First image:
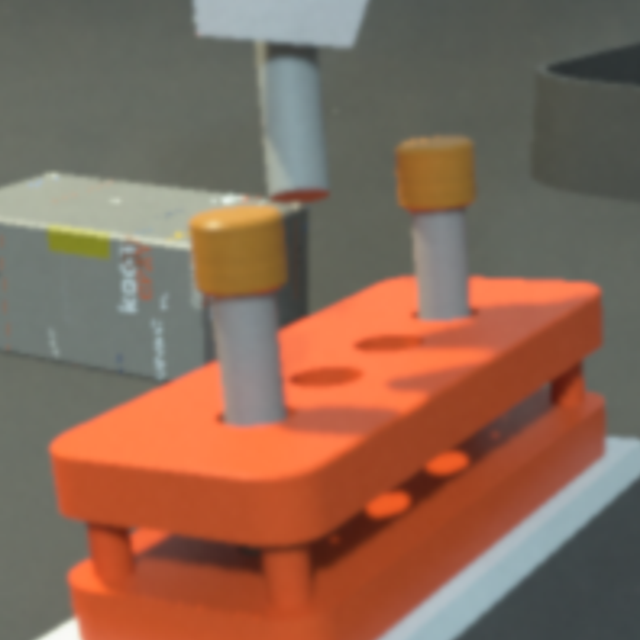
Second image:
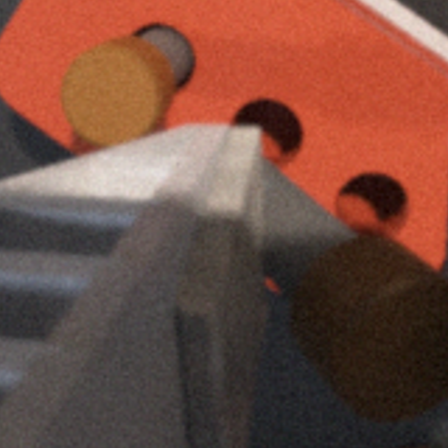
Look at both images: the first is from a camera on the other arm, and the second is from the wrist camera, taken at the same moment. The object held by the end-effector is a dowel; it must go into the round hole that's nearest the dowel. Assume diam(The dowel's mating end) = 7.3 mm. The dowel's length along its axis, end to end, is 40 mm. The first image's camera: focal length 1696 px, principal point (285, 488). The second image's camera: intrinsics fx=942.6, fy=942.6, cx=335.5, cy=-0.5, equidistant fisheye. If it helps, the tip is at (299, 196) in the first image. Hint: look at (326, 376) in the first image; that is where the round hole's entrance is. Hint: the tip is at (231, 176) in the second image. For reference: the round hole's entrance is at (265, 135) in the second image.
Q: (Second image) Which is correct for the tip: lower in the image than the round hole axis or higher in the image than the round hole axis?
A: Higher
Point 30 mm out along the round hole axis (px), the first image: (304, 131)
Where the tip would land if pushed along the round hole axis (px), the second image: (255, 124)
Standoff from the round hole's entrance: 2.27 cm
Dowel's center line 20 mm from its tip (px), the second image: (300, 246)
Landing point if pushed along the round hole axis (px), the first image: (315, 380)
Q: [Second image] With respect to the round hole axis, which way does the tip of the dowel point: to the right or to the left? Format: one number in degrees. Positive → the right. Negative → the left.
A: -24
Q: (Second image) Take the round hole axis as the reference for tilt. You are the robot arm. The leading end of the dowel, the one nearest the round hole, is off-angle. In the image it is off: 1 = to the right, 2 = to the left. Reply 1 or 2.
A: 2
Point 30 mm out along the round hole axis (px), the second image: (234, 212)
